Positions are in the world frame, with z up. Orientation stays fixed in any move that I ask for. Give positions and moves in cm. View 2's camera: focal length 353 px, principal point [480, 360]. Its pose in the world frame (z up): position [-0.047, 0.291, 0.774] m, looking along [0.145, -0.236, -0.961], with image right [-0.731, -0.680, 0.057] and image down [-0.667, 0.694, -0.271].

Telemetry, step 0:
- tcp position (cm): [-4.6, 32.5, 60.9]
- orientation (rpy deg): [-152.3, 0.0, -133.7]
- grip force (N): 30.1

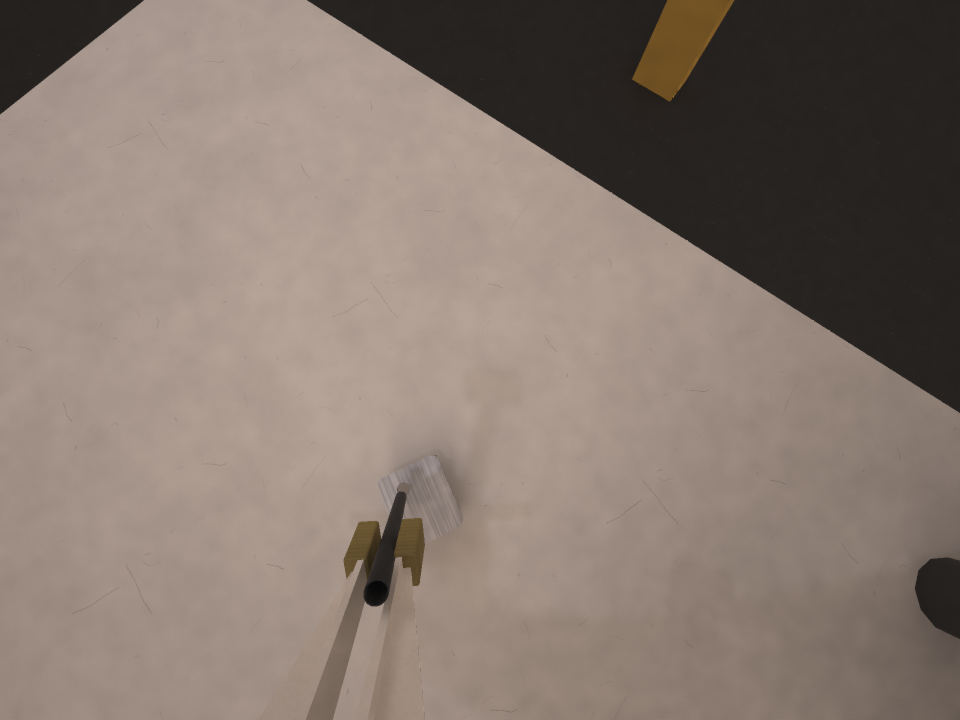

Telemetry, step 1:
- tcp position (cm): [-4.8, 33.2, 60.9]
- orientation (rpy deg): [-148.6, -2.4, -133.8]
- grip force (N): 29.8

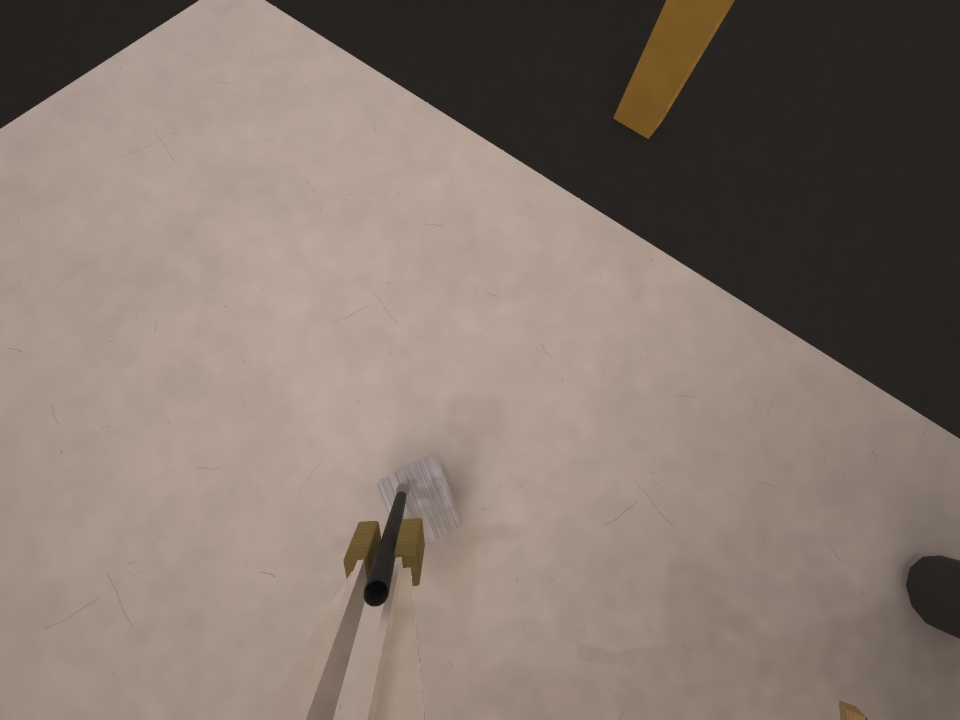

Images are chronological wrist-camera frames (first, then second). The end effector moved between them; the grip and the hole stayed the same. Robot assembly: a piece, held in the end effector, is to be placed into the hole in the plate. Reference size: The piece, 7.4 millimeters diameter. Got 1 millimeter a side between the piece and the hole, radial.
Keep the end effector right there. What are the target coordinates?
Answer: [-4.8, 33.2, 60.9]
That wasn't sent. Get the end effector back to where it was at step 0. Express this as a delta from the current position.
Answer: [0.2, -0.7, 0.0]
